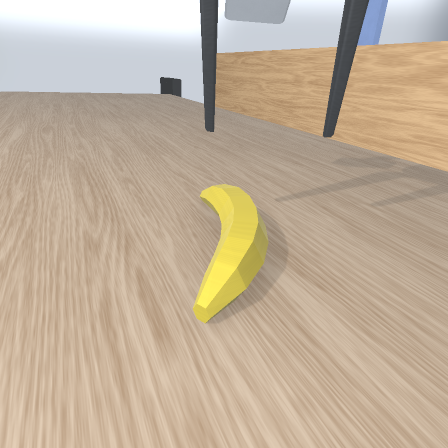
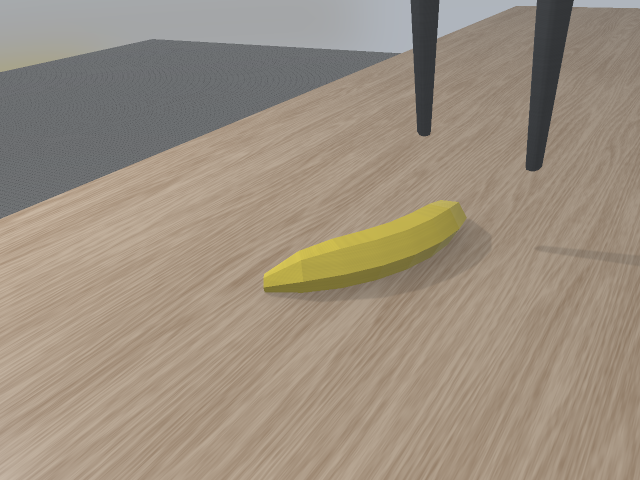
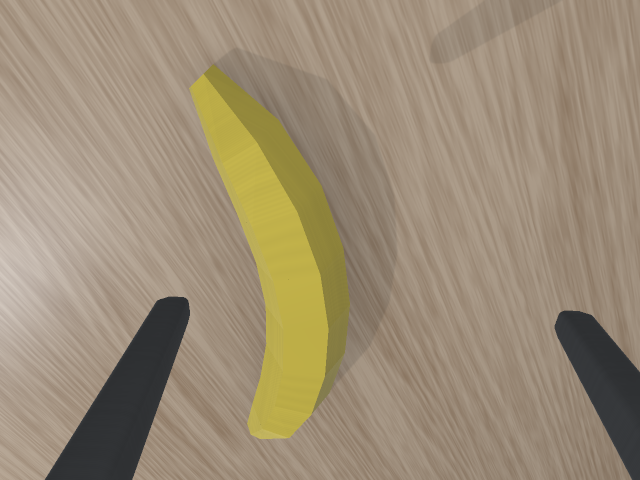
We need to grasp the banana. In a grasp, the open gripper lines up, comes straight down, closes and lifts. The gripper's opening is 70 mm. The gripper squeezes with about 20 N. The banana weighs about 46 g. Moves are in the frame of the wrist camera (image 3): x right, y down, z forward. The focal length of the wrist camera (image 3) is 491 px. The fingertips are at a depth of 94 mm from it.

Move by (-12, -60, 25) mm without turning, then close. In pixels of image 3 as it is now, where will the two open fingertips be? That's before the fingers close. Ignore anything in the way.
(168, 46) and (458, 55)

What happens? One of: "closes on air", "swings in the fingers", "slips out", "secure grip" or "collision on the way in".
closes on air

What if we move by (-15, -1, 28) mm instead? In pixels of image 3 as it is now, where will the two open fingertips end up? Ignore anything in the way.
(160, 287) and (443, 297)

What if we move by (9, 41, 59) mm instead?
(267, 413) and (492, 421)

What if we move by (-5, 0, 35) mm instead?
(205, 289) and (472, 298)

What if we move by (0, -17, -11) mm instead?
(171, 213) and (588, 227)

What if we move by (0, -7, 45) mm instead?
(231, 261) and (479, 270)

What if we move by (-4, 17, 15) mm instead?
(187, 374) and (503, 386)
